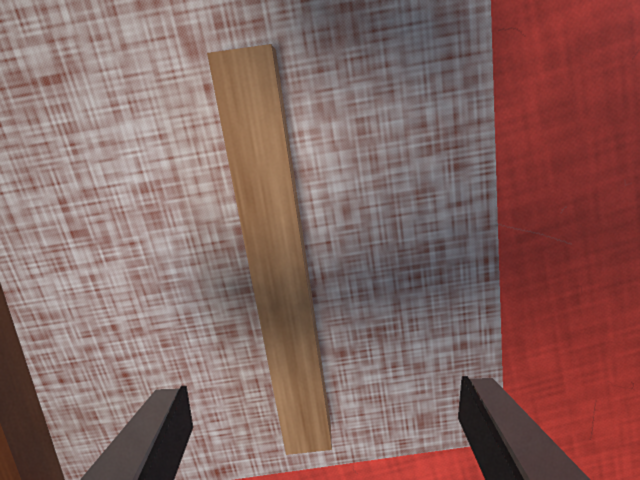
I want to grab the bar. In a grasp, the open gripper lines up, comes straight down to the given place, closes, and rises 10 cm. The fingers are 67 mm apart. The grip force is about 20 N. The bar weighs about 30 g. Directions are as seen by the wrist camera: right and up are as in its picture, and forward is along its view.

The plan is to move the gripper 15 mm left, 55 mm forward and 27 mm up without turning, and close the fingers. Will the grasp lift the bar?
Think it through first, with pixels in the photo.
Open fingertips: (196, 278) and (372, 272)
Their height above the table: 9 mm
Way in: clear.
The fingers overlap it by 7 mm from their tips.
Width at the pads: 20 mm
Once gripped, the pads press on it about 5° from head-on.
Weight: about 30 g
Center of mass: (281, 275), 0 mm horizontally from the middle of where it's gripped
The pads can hold that.
Answer: Yes.

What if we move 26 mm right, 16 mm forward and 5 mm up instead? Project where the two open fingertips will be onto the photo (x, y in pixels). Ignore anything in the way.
(299, 364) and (531, 356)

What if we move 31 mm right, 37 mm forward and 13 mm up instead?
(316, 324) and (515, 317)

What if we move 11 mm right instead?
(233, 406) and (502, 396)

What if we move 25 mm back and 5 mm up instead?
(149, 434) and (503, 421)

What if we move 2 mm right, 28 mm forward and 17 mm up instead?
(225, 316) and (436, 309)
